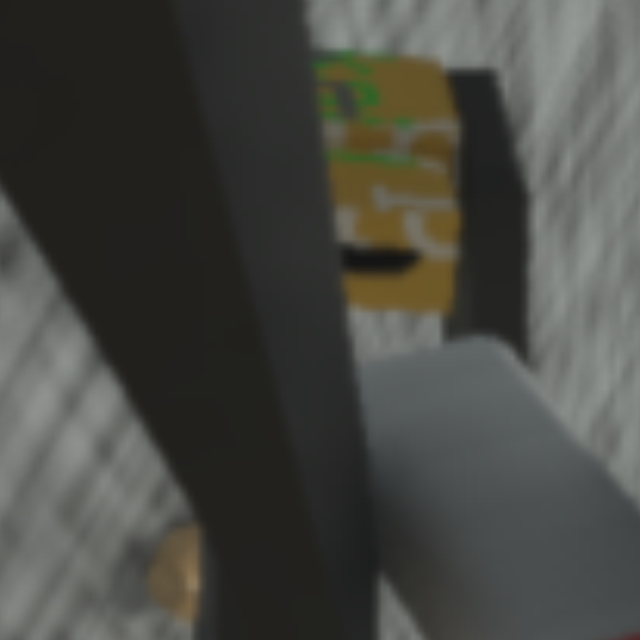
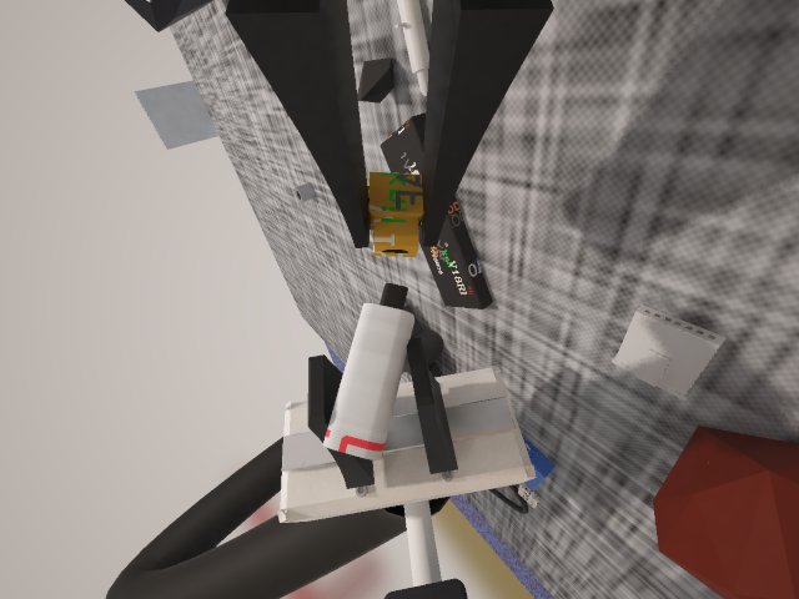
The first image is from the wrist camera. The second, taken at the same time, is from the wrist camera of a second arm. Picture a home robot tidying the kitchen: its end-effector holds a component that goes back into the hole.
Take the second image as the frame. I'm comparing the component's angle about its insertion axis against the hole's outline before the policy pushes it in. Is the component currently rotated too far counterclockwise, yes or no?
Yes.
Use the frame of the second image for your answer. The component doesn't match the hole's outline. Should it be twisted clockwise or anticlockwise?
clockwise
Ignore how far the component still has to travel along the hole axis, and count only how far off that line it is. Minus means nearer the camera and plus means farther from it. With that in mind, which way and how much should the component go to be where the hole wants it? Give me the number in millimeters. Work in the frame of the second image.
+2 mm
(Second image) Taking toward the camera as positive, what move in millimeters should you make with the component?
-2 mm
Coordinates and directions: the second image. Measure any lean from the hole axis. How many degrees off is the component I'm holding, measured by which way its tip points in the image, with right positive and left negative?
15°
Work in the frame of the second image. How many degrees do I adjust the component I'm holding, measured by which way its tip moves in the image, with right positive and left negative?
-15°
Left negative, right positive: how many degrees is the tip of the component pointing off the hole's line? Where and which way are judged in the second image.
15°
